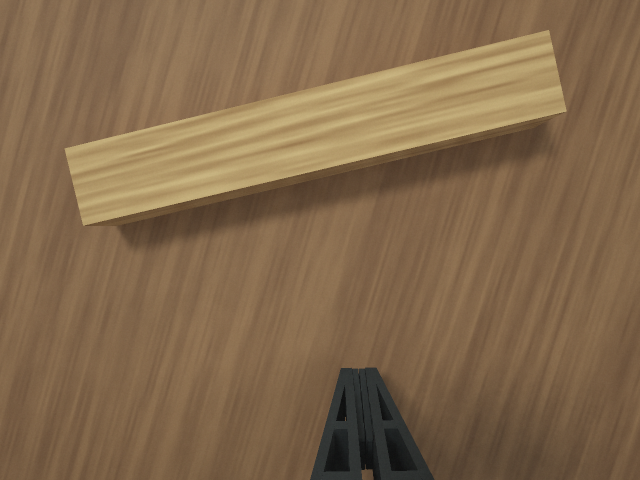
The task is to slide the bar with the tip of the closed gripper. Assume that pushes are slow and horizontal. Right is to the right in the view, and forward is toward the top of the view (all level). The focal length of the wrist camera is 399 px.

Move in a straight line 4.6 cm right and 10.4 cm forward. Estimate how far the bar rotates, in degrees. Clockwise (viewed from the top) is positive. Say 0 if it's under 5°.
-19

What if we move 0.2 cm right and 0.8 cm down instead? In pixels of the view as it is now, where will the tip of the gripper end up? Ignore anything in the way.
(362, 372)

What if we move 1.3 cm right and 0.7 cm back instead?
(401, 404)

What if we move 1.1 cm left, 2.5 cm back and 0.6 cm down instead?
(324, 449)

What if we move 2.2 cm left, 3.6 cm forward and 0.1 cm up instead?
(287, 264)

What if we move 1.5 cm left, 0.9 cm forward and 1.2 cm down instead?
(312, 342)

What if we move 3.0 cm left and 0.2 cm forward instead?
(260, 375)
